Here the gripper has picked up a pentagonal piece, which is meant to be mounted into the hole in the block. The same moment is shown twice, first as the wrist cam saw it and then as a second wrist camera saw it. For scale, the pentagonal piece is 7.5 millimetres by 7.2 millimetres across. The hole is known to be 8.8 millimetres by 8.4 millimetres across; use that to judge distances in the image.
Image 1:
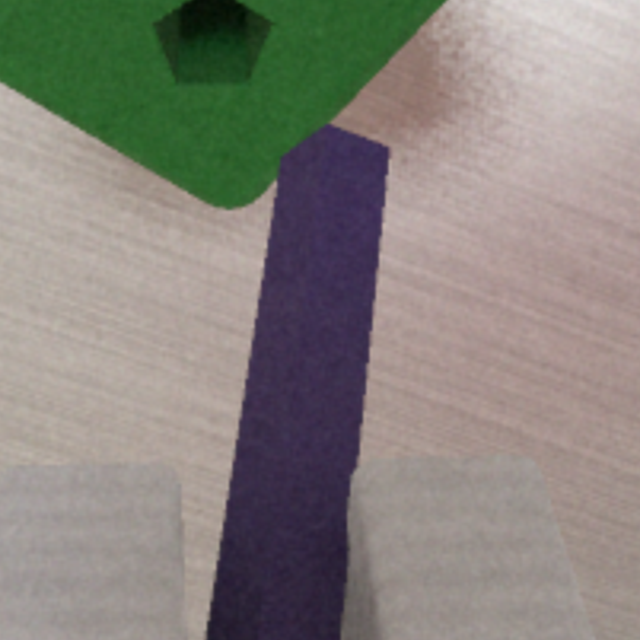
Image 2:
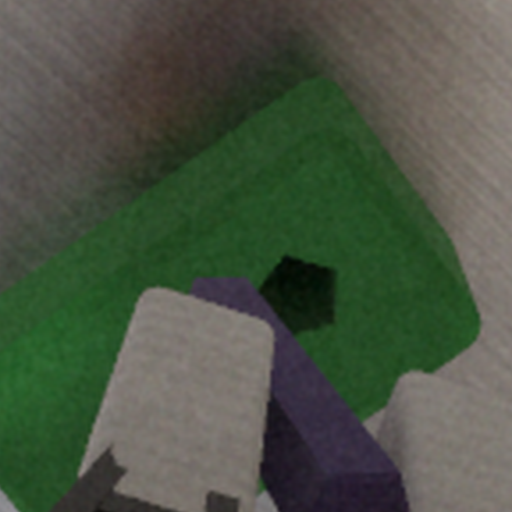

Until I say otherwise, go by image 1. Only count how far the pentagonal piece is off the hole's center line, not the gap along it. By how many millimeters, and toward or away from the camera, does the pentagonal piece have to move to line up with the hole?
2 mm toward the camera.

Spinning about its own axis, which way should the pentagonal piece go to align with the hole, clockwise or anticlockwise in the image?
It should go clockwise.

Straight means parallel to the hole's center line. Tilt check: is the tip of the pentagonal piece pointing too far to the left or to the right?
right

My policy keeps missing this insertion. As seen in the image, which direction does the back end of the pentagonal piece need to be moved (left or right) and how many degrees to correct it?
Right, 8.1 degrees

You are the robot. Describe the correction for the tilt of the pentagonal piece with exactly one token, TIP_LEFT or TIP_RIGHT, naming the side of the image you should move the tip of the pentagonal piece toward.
TIP_LEFT

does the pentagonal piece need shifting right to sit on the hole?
no

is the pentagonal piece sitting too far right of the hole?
yes

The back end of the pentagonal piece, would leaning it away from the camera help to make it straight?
No
